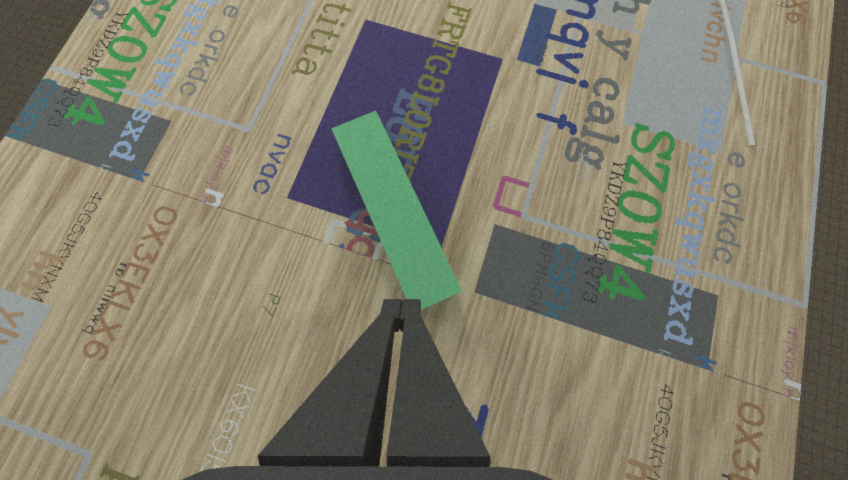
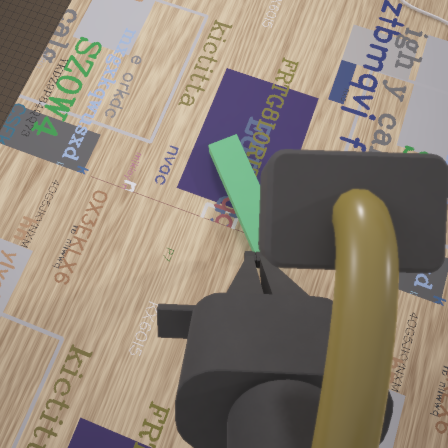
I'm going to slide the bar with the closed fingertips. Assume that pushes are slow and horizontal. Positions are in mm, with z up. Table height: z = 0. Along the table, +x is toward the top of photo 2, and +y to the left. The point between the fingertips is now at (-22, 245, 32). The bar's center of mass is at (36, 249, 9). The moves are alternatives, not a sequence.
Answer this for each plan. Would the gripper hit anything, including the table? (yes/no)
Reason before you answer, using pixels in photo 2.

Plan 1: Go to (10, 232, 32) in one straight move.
Path of the gripper's tip: (255, 255) to (268, 218)
Height above the table: 32 mm to 32 mm
Nothing is in the way.
Answer: no

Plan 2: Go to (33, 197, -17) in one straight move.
Path of the gripper's tip: (255, 255) to (295, 207)
Height above the table: 32 mm to -17 mm
After 25 mm, a finger hits the bar at (258, 242).
Answer: yes
